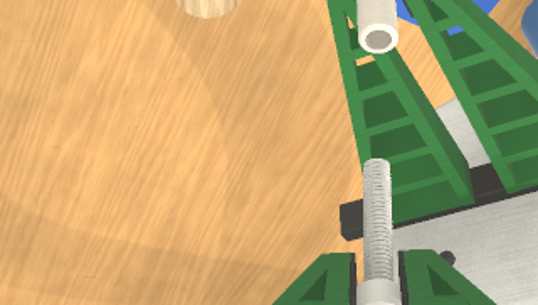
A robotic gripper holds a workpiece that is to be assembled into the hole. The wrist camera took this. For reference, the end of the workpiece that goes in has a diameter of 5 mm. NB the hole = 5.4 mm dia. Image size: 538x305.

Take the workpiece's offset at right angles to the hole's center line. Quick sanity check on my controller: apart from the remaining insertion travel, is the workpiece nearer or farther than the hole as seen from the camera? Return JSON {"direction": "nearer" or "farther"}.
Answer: {"direction": "farther"}
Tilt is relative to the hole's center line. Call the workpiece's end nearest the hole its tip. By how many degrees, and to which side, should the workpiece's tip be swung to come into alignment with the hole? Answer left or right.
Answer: 2 degrees, left
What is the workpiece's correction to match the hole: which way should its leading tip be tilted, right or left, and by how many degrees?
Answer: Left, 2 degrees
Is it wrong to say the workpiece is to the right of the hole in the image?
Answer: Yes
